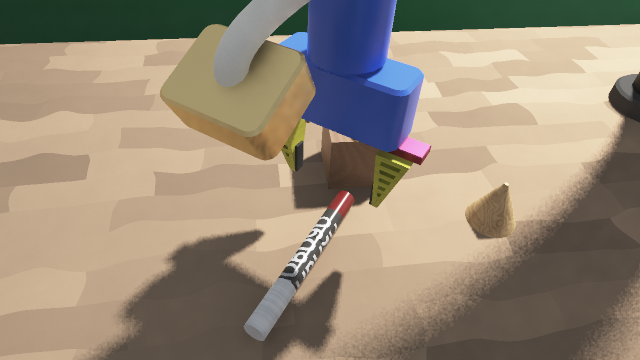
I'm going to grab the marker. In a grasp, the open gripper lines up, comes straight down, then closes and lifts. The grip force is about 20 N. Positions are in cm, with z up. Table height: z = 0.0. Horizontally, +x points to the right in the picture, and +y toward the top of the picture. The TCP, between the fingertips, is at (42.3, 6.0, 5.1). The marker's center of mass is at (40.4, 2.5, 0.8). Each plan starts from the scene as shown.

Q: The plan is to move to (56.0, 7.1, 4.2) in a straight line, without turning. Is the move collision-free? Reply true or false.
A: true

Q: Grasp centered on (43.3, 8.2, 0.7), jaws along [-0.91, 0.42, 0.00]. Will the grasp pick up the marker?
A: Yes

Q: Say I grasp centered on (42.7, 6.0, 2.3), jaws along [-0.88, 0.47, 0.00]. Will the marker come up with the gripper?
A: No
